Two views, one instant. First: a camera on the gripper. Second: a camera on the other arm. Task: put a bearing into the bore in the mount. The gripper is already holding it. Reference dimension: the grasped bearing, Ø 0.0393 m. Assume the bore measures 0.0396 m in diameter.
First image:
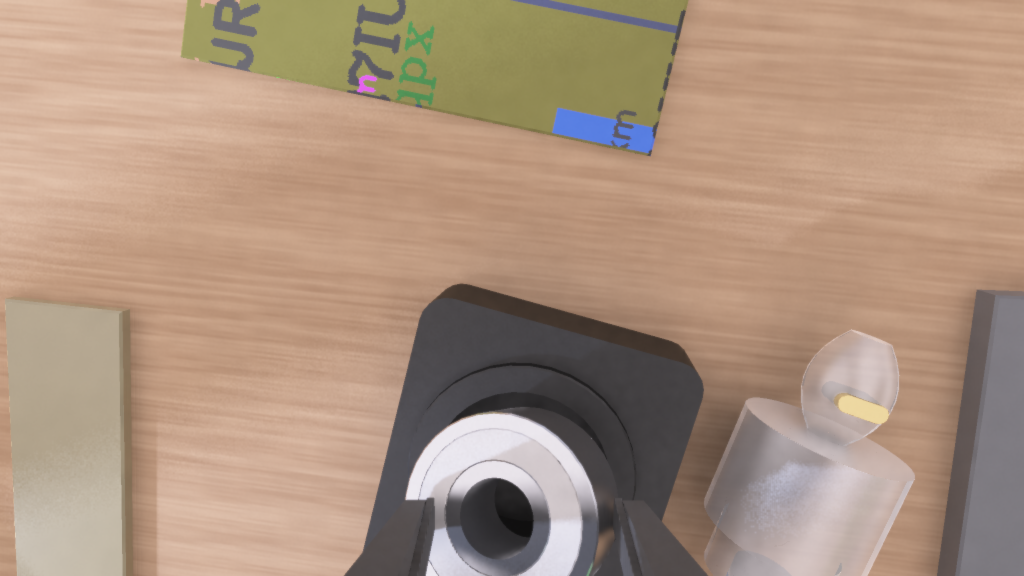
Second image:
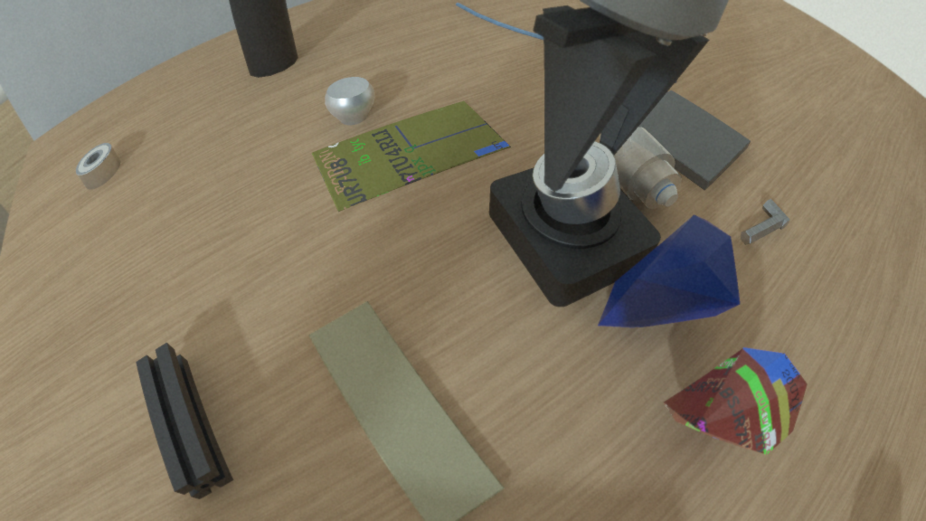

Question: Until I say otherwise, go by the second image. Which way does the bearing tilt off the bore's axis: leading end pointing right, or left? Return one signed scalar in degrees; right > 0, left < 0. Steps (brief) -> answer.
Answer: Leading end at [580, 193]
10 mm back along its center line: [576, 178]
If it were straight, that would be at [584, 178]
The difference has a component of 7.5 px left
At about 2.11 px/mm, that's 7.5 / 2.11 = 3.6 mm
Its back end leans asin(3.6 / 10) = 21° that way, so its leading end points right
So: +21
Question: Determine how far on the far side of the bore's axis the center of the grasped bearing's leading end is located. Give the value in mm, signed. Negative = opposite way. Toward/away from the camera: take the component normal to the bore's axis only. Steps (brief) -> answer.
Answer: The second image: leading end at [580, 193], bore at [572, 204]
The first image: leading end at [527, 501], bore at [520, 477]
Let g be the gap along the axis, d the offset away from the second image's camera, and s the offset to the right in the second image
s ≈ 2.3 mm
In the second image it looks 6.6 mm out along the axis: 0.71 g + 0.7 d - 0.01 s = 6.6
In the first image it looks 4.4 mm out along the axis: 0.43 g - 0.58 d + 0.7 s = 4.4
Solving: g = 8.1 mm, d = 1.2 mm
So: +1.2
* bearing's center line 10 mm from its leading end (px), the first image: [510, 510]
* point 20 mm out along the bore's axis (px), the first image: [511, 522]
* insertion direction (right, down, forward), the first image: [0.10, -0.17, 0.98]
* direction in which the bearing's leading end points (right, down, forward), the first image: [0.35, 0.10, 0.93]
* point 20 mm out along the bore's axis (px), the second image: [579, 175]
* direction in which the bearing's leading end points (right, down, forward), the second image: [0.37, 0.57, 0.73]
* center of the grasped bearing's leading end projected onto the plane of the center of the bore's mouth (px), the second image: [577, 204]
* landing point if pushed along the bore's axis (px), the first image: [529, 483]
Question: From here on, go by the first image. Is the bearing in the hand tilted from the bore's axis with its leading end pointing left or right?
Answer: right
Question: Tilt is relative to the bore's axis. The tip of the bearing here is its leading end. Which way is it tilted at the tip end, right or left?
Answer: right
